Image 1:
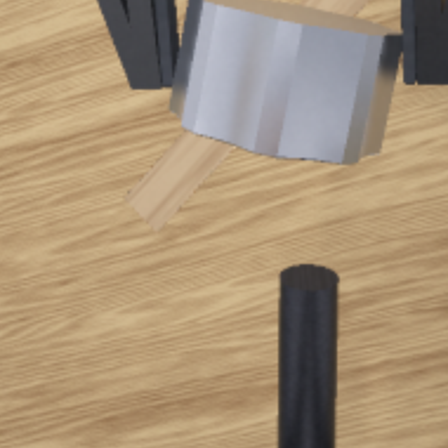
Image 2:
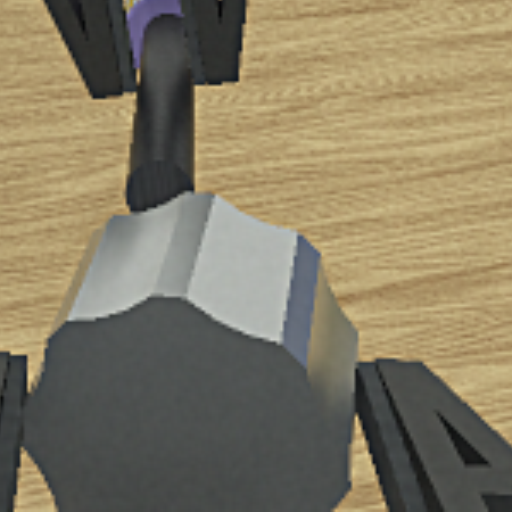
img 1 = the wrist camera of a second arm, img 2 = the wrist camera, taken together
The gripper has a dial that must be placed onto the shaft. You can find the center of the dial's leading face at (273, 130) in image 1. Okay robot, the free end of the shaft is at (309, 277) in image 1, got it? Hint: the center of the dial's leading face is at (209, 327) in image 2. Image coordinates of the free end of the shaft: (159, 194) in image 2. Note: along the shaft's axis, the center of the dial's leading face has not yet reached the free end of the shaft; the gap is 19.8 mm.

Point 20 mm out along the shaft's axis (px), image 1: (311, 138)
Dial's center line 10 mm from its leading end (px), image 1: (287, 62)
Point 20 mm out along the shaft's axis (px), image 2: (154, 290)
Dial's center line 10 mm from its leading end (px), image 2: (192, 395)
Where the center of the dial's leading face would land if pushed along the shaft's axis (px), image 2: (207, 227)
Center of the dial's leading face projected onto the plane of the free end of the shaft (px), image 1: (272, 262)
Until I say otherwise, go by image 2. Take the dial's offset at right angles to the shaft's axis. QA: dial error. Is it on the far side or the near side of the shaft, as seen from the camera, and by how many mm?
Far side, 3.8 mm
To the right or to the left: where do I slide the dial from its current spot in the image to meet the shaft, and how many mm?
To the left, 5.7 mm
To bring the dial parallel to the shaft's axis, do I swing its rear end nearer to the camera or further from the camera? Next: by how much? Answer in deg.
4° nearer
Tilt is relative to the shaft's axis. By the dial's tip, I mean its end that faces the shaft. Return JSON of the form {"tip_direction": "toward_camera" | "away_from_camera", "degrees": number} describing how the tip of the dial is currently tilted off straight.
{"tip_direction": "toward_camera", "degrees": 4}
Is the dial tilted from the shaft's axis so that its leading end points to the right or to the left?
Right
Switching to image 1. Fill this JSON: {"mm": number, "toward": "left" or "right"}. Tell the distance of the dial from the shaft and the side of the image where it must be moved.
{"mm": 5.2, "toward": "right"}
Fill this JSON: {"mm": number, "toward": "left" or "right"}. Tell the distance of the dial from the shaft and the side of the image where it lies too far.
{"mm": 5.2, "toward": "left"}
